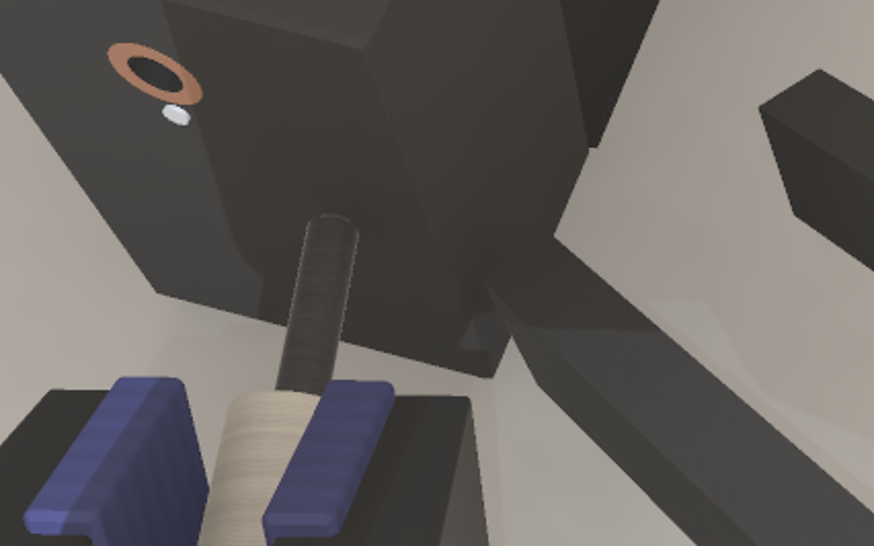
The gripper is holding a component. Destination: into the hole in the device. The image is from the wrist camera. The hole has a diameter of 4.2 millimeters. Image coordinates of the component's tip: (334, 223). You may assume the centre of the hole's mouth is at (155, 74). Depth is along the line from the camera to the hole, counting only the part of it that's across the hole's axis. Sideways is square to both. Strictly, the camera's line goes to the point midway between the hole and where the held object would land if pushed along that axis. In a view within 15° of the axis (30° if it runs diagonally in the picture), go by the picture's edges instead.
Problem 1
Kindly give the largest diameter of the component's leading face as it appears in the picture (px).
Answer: 36 px
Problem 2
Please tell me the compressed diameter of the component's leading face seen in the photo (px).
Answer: 17 px
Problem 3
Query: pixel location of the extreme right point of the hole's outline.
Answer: (183, 88)
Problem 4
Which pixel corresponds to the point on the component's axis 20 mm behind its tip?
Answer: (292, 443)
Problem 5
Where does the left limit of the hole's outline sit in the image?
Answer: (127, 59)
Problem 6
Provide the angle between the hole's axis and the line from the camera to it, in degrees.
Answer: 64 degrees
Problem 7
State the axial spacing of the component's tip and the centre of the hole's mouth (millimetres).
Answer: 1.8 mm
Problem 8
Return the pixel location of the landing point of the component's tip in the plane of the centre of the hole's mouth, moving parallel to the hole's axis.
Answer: (343, 206)
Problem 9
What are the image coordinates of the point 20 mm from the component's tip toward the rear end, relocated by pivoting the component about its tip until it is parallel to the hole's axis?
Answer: (227, 436)
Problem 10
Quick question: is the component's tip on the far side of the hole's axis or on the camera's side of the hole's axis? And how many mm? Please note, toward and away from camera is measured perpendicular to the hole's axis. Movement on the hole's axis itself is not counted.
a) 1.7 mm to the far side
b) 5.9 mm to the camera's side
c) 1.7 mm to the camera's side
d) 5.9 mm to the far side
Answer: d
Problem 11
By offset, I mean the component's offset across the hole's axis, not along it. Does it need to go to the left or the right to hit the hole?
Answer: left
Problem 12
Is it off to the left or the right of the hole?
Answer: right
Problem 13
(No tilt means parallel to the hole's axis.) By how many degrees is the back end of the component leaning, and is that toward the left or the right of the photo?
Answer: 12°, toward the right.
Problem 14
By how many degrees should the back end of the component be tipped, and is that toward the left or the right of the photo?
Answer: 12°, toward the left.
